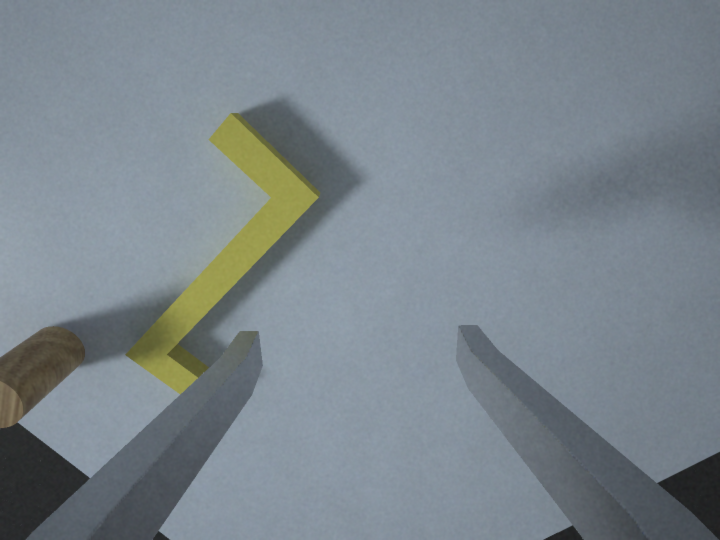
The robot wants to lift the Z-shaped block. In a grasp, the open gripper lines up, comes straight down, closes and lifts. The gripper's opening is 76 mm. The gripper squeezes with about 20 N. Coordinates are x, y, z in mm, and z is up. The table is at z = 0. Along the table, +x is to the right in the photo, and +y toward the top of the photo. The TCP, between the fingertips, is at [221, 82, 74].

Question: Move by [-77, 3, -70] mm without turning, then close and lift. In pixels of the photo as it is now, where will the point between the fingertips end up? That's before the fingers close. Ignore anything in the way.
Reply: [214, 274]

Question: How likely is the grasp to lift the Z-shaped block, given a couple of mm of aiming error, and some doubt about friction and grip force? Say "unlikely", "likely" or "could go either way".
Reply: likely

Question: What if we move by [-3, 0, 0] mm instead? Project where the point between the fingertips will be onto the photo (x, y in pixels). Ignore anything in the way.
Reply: [350, 345]

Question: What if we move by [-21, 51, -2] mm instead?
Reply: [298, 214]

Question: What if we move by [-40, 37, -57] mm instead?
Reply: [274, 218]

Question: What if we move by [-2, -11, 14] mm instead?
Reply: [353, 392]
